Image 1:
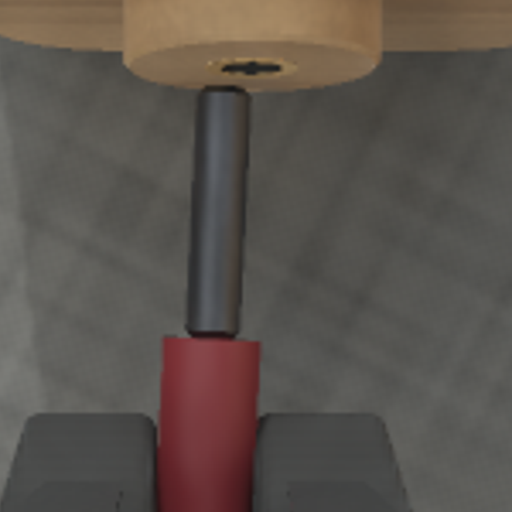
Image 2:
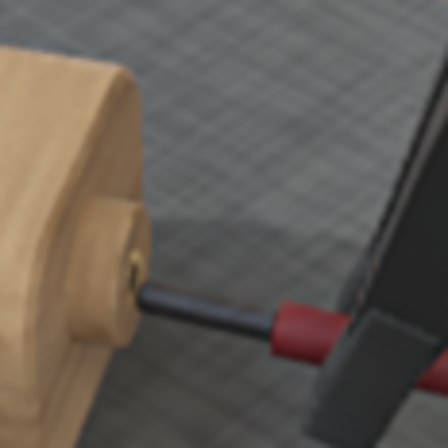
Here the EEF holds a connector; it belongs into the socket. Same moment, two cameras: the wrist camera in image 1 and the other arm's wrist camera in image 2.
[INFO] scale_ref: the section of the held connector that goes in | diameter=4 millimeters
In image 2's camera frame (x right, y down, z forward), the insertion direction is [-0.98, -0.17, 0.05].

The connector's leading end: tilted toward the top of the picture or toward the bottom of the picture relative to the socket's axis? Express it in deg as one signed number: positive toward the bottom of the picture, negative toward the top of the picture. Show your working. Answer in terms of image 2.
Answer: Leading end at [138, 295]
30 mm back along its center line: [372, 350]
If it were straight, that would be at [375, 335]
The difference has a component of 15.1 px toward the bottom of the picture
At about 8.16 px/mm, that's 15.1 / 8.16 = 1.9 mm
Its tail end leans asin(1.9 / 30) = 4° that way, so its leading end points toward the top of the picture
=> -4
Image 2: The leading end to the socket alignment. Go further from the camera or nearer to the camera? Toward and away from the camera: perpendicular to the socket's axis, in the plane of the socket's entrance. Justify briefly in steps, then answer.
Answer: Image 2: leading end at [138, 295], socket at [133, 277]
Image 1: leading end at [224, 87], socket at [251, 68]
Let g be the gap along the axis, d the offset away from image 2's camera, and s the offset downward in image 2
s ≈ 2.1 mm
In image 2 it looks 1.0 mm out along the axis: 0.98 g + 0.21 d = 1.0
In image 1 it looks -2.0 mm across the axis (right is positive): 0.73 d - 0.69 s = -2.0
Solving: g = 1.2 mm, d = -0.8 mm
=> Further
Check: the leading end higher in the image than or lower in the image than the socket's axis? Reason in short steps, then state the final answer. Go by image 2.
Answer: Leading end at [138, 295], socket at [133, 277]
Gap along the axis ≈ 1.2 mm
Pushed straight in, it lands at [129, 293]
Its miss has a component of 16.7 px toward the bottom of the picture
Scale that way ≈ 8.11 px/mm
Offset = 16.7 / 8.11 = 2.1 mm
=> Lower
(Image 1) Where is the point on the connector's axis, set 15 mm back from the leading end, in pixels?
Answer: [214, 297]
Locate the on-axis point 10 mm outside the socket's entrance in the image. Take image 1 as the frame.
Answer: [251, 209]
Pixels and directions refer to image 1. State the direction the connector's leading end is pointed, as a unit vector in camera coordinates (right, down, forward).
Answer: [0.05, -1.00, -0.06]
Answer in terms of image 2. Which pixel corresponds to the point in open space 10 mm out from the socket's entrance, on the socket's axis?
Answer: [211, 290]
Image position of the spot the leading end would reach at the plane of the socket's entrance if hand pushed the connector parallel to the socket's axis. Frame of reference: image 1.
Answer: [224, 71]
